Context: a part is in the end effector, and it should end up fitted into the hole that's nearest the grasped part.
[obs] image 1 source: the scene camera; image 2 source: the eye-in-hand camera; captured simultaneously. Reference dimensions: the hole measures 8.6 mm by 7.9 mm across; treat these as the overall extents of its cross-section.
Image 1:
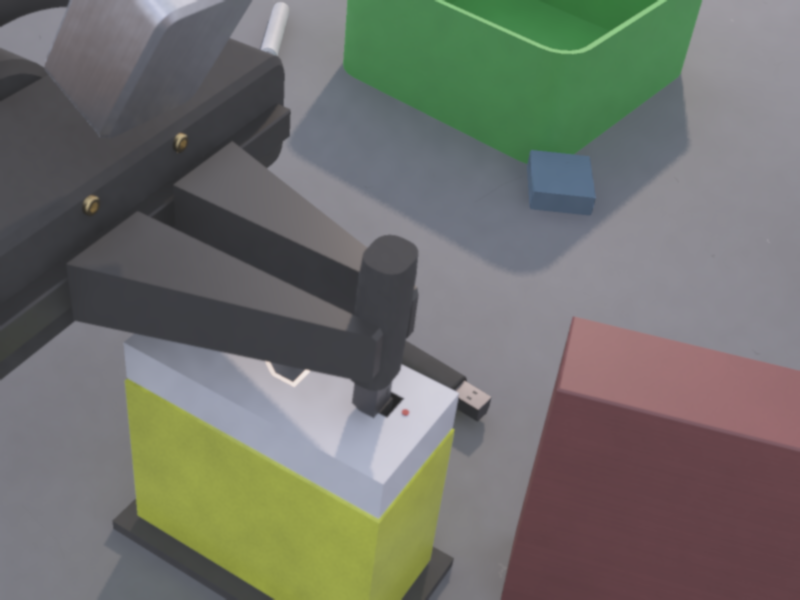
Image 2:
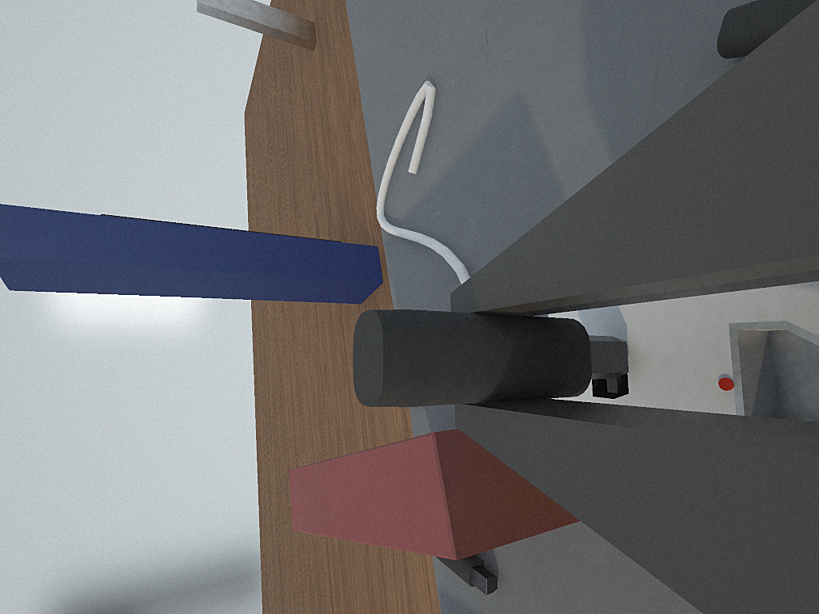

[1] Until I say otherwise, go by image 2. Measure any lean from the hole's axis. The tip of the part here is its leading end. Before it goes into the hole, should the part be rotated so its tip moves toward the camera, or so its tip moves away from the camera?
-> It should be rotated so its tip moves away from the camera.
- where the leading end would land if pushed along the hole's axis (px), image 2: (616, 356)
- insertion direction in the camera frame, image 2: [0.87, 0.03, 0.49]
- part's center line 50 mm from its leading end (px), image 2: (370, 357)
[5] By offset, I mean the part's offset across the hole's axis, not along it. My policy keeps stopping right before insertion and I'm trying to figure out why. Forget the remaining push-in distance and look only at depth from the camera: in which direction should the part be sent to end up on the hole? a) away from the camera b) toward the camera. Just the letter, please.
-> a
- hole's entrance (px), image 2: (608, 376)
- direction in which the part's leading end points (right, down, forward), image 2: [0.89, 0.05, 0.46]
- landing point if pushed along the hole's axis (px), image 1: (369, 407)
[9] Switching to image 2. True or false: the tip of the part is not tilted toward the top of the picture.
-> True
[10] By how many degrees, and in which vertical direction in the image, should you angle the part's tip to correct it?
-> 1.5° up
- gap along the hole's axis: 1.6 mm
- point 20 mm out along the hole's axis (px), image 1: (389, 345)
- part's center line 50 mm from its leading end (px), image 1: (390, 256)
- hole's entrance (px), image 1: (383, 401)
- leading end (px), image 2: (611, 357)
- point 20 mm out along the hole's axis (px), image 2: (535, 382)
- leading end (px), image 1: (369, 402)
